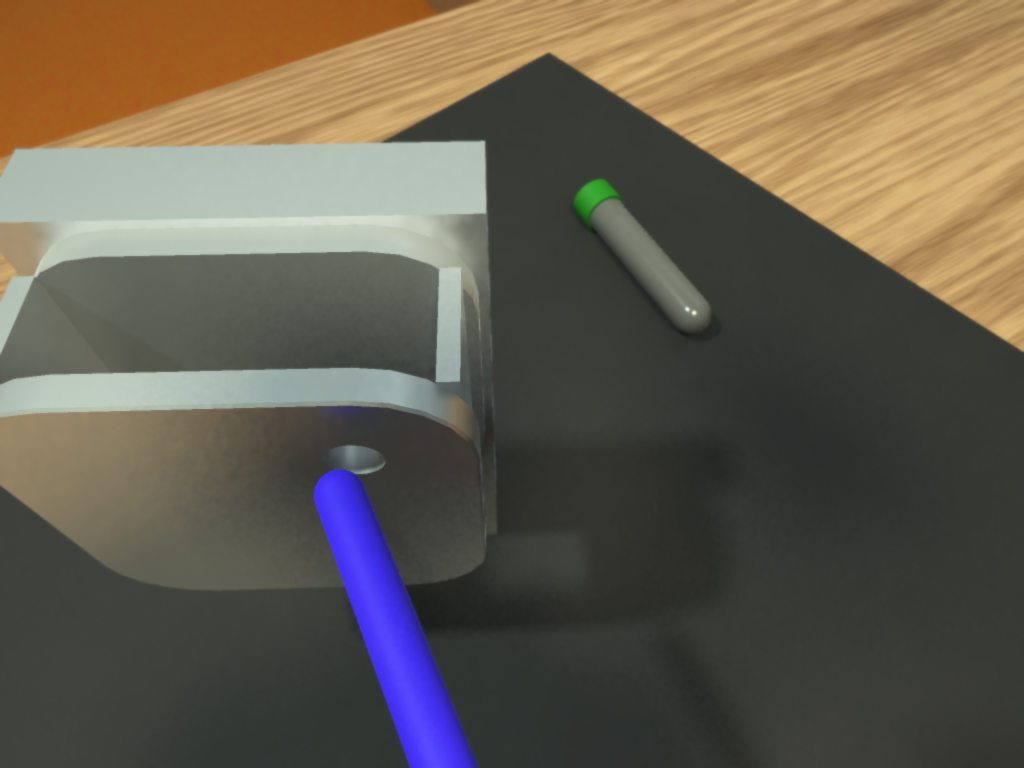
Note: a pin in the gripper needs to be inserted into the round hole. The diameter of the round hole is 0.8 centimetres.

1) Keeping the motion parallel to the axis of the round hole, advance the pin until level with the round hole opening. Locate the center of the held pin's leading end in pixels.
(335, 442)
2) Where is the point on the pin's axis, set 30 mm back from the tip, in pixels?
(424, 715)
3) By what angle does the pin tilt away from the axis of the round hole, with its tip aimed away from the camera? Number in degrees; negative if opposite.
6
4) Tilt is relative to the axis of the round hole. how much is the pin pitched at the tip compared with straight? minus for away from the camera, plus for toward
-6°
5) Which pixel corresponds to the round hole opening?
(354, 460)
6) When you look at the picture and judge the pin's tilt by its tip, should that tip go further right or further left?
The tip should go further right.
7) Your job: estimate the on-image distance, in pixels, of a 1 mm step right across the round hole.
7.8
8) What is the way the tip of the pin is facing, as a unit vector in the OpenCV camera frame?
[-0.43, -0.75, 0.50]
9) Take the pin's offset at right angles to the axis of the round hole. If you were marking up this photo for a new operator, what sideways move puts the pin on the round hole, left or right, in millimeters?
Right, 2.6 mm
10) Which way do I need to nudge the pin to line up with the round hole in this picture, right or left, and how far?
Right, 2.6 mm
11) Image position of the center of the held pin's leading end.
(332, 474)
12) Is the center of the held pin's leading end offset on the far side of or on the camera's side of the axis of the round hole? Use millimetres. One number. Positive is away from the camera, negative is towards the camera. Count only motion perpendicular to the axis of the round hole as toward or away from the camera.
-4.4
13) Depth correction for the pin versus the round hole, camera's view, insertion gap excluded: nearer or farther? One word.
farther
